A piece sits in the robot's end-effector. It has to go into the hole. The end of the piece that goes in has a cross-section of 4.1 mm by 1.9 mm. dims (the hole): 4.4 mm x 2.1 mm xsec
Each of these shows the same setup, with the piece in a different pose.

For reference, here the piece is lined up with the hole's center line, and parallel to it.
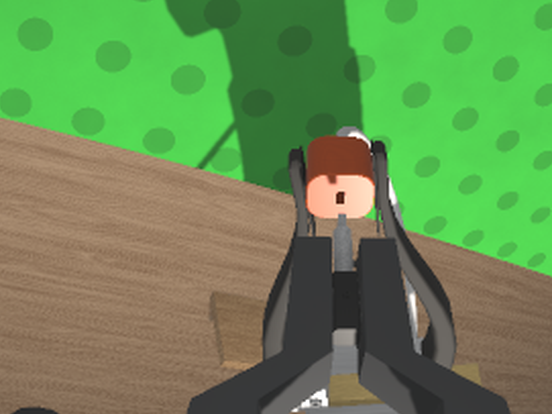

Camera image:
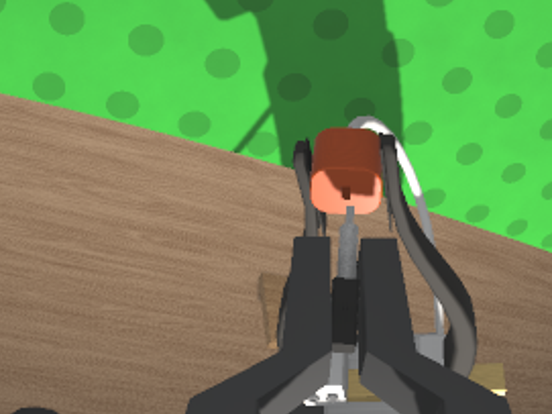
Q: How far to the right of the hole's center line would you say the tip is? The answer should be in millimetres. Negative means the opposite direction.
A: 1.3

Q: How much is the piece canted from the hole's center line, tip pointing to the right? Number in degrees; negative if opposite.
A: 0

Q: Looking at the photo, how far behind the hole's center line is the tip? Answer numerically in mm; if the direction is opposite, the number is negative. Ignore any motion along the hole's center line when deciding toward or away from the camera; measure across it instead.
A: 2.2

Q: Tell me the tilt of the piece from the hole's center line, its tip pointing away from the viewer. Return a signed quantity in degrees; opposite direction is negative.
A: -12
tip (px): (350, 210)
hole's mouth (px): (345, 193)
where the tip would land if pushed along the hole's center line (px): (350, 199)
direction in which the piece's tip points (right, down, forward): [0.07, -0.90, 0.43]

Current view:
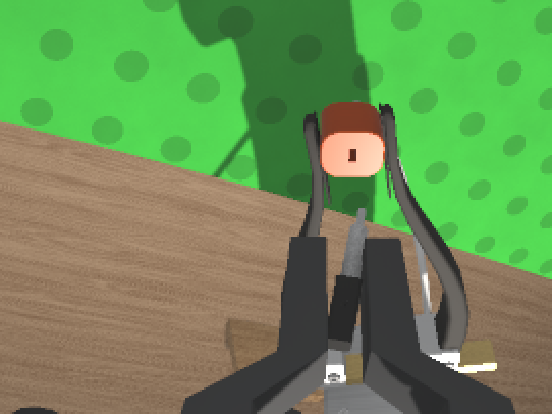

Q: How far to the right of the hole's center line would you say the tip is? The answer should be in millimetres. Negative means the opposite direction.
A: 1.0

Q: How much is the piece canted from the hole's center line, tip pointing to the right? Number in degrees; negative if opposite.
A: 13

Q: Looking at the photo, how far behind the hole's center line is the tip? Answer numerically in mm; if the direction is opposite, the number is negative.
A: -0.2

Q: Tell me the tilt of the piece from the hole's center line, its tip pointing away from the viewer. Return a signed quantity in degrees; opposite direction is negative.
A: -13
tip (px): (361, 212)
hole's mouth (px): (352, 155)
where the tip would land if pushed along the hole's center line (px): (356, 154)
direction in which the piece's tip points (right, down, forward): [0.19, -0.86, 0.47]

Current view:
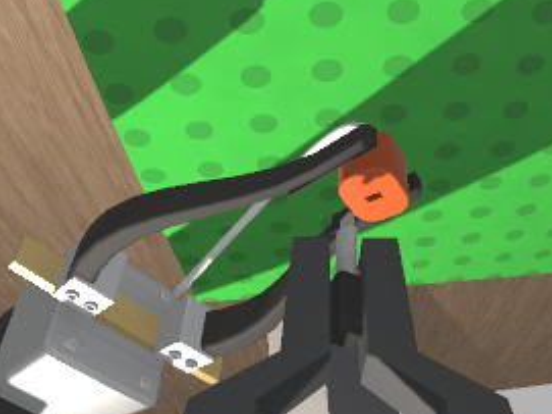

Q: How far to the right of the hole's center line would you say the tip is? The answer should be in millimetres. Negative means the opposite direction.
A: -6.7

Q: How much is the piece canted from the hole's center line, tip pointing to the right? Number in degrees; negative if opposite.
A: 0

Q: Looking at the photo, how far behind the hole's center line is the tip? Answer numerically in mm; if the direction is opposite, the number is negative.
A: -1.1

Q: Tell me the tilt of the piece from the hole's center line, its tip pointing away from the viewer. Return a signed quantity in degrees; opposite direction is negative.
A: 0
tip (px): (347, 217)
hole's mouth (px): (373, 197)
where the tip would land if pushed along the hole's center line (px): (347, 194)
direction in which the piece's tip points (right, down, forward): [0.05, -0.79, 0.61]

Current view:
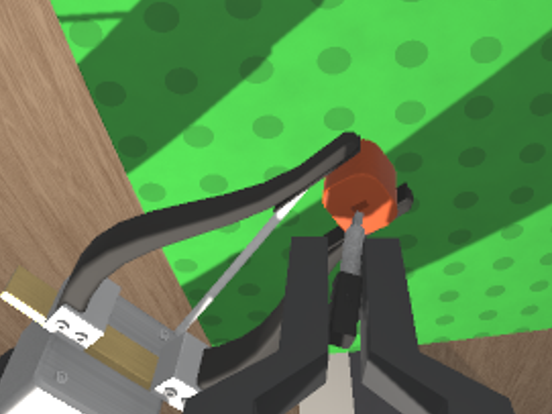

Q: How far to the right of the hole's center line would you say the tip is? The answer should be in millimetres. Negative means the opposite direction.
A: -0.5

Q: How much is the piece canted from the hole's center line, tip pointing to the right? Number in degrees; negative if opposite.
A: 5

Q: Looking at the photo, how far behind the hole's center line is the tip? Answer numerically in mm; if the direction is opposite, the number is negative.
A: 2.9

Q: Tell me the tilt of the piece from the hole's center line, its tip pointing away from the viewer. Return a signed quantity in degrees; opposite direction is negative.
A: -8
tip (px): (357, 217)
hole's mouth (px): (359, 206)
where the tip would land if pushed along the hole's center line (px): (357, 215)
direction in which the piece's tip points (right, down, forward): [0.15, -0.80, 0.58]

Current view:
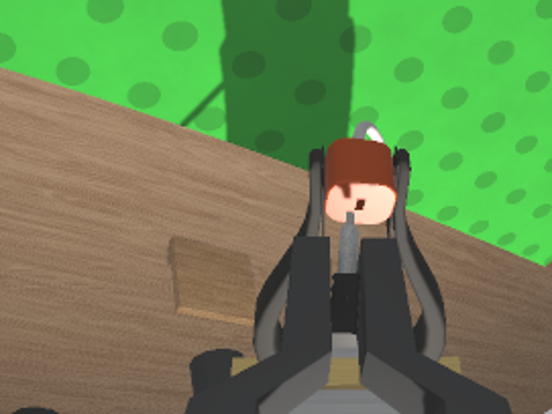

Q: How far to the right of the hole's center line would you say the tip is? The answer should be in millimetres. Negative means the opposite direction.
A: -2.6

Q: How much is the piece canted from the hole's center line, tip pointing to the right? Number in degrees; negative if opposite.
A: 4

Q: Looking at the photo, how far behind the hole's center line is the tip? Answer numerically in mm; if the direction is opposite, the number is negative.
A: -0.5

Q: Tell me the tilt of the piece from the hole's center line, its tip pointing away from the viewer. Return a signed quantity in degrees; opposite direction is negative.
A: 2
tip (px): (350, 216)
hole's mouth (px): (360, 204)
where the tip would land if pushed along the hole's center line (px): (349, 203)
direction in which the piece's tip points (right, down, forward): [0.08, -0.81, 0.59]
